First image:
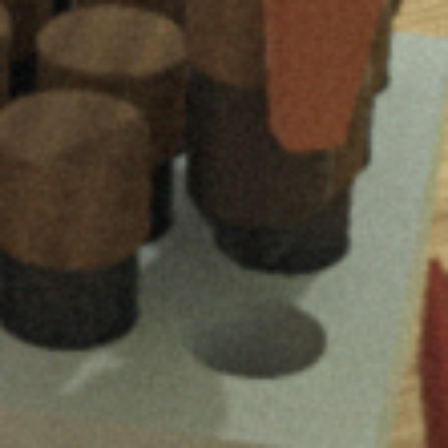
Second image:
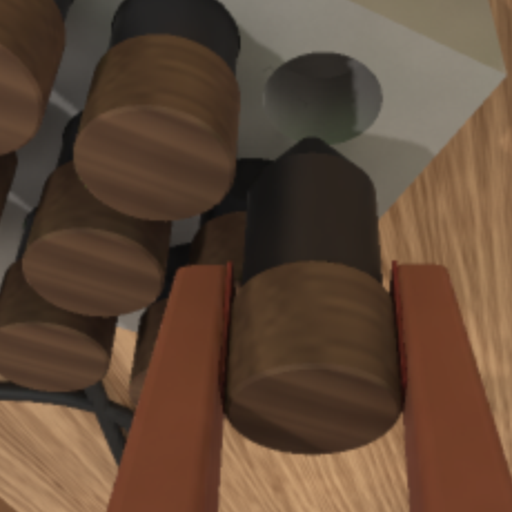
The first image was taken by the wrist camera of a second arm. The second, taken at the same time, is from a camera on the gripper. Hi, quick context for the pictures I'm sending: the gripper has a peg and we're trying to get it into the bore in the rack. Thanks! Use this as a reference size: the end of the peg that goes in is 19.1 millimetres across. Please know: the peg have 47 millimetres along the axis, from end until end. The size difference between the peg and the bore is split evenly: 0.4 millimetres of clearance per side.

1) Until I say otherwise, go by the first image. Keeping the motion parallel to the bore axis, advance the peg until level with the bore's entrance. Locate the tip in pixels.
(247, 329)
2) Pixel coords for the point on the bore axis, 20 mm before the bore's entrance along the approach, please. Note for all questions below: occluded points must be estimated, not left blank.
(263, 210)
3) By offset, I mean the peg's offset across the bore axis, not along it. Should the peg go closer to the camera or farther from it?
Closer
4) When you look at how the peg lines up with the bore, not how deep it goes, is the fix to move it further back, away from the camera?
No
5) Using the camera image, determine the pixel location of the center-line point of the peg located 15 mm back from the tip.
(259, 164)
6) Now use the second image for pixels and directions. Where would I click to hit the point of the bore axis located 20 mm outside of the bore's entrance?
(324, 187)
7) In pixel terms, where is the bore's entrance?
(322, 101)
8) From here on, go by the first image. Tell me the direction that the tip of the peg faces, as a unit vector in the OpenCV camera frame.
[-0.04, 0.86, 0.50]
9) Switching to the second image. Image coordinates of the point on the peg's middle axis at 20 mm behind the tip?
(312, 244)
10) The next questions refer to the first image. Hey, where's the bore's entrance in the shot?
(254, 336)
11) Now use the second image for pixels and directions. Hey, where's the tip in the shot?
(311, 147)
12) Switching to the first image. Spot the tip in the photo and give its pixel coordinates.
(252, 261)
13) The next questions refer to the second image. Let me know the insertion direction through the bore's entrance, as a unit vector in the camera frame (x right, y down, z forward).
[-0.01, -0.74, 0.67]
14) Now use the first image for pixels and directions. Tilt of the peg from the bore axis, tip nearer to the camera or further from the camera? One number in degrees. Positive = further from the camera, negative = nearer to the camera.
0
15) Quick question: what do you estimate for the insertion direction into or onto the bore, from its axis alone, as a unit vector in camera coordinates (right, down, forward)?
[-0.04, 0.86, 0.50]
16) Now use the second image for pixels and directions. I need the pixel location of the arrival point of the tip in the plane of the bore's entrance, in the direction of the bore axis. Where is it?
(311, 102)
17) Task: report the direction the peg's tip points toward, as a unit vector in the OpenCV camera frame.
[-0.01, -0.74, 0.67]
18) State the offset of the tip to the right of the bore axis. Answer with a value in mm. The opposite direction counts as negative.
-1.9
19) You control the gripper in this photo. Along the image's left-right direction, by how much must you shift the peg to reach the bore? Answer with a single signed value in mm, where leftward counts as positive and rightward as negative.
-1.9 mm
